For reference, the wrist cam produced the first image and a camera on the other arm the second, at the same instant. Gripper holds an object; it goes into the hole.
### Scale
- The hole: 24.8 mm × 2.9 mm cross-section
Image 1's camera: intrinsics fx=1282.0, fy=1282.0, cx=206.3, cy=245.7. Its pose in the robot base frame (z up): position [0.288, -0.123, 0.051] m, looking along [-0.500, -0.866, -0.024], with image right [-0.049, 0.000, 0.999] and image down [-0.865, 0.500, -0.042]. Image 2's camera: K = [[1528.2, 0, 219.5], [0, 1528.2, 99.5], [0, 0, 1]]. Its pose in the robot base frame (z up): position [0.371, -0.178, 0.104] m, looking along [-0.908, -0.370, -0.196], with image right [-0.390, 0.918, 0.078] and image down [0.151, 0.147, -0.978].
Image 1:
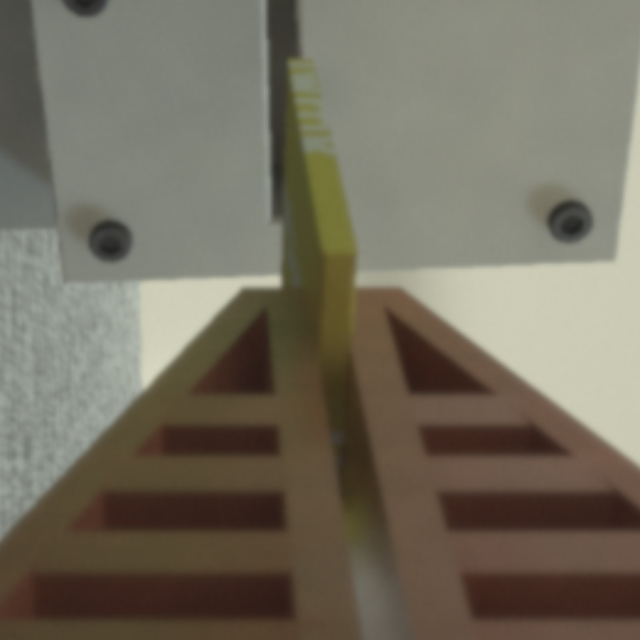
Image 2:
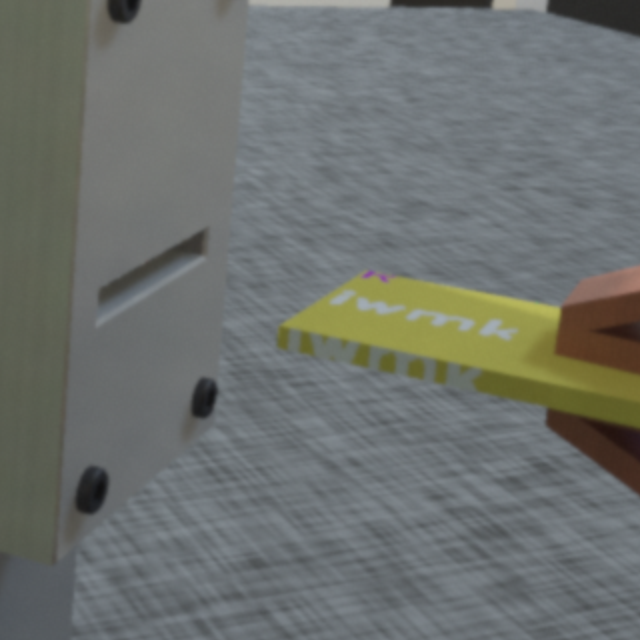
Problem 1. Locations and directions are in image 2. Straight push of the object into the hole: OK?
No. Turn the object 2.8° counterclockwise, as seen from its tail end. Then push it straight in.
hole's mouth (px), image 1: [283, 107]
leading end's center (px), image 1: [295, 191]
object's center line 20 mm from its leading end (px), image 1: [315, 315]
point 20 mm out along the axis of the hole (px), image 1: [295, 205]
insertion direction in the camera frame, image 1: [0.00, -0.50, 0.87]
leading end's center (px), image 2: [323, 306]
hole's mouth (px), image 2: [157, 272]
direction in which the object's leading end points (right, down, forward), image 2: [-0.91, -0.14, 0.39]
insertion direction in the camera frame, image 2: [-0.92, -0.15, 0.37]
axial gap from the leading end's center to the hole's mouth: 17.5 mm
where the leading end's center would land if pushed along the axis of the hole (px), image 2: [157, 271]
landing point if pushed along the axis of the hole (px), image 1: [284, 107]
